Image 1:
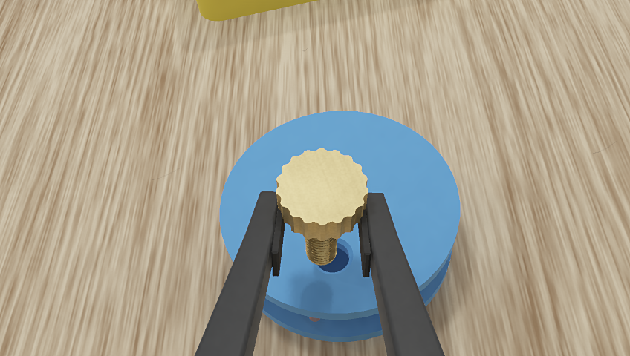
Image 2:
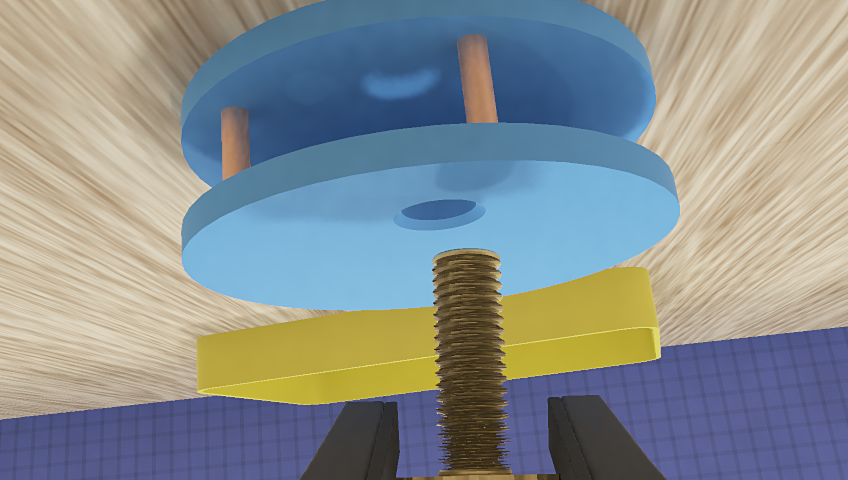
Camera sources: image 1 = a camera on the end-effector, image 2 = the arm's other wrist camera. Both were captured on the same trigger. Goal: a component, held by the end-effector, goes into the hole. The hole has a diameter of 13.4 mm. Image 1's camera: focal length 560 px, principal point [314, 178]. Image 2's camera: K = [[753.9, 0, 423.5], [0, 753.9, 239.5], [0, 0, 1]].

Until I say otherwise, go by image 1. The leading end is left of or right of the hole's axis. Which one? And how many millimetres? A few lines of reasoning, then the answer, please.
Leading end at [321, 251], hole at [332, 255]
Gap along the axis ≈ 8.9 mm
Pushed straight in, it lands at [322, 262]
Its miss has a component of 10.3 px left
Scale that way ≈ 2.55 px/mm
Offset = 10.3 / 2.55 = 4.0 mm
Answer: 4.0 mm left

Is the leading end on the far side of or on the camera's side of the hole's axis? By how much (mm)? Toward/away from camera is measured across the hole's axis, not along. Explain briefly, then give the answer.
Image 1: leading end at [321, 251], hole at [332, 255]
Image 2: leading end at [466, 257], hole at [439, 215]
Let g be the gap along the axis, d the offset away from image 1's camera, and s the offset to the right in image 1
s ≈ -4.0 mm
In image 1 it looks 1.8 mm out along the axis: 0.47 g + 0.88 d + 0.02 s = 1.8
In image 2 it looks 7.5 mm out along the axis: 0.95 g + 0.32 d + 0.04 s = 7.5
Solving: g = 9.0 mm, d = -2.6 mm
Answer: 2.6 mm to the camera's side

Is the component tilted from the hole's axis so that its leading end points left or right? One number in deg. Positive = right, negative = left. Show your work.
Leading end at [321, 251]
30 mm back along its center line: [321, 210]
If it were straight, that would be at [315, 209]
The difference has a component of 6.5 px right
At about 2.99 px/mm, that's 6.5 / 2.99 = 2.2 mm
Its back end leans asin(2.2 / 30) = 4° that way, so its leading end points left
Answer: -4
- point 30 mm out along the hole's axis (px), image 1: [327, 215]
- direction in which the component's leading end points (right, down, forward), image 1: [0.00, 0.57, 0.82]
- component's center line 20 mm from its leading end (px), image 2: [471, 376]
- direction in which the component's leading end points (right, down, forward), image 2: [-0.02, -0.95, 0.30]
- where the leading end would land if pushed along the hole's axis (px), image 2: [460, 207]

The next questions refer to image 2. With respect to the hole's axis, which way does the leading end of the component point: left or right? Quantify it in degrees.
4 degrees right

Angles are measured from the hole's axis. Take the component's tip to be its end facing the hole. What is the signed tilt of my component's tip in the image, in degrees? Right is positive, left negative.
4°
